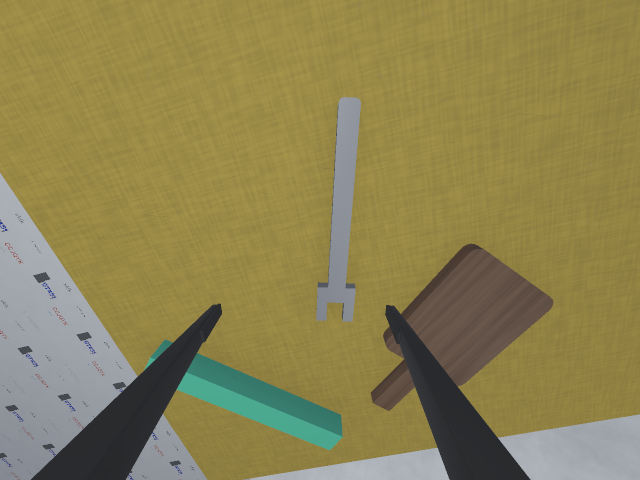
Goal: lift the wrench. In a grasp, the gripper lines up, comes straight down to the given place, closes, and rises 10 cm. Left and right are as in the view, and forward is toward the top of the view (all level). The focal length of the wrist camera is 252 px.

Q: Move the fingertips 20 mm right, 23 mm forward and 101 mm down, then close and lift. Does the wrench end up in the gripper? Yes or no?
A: Yes
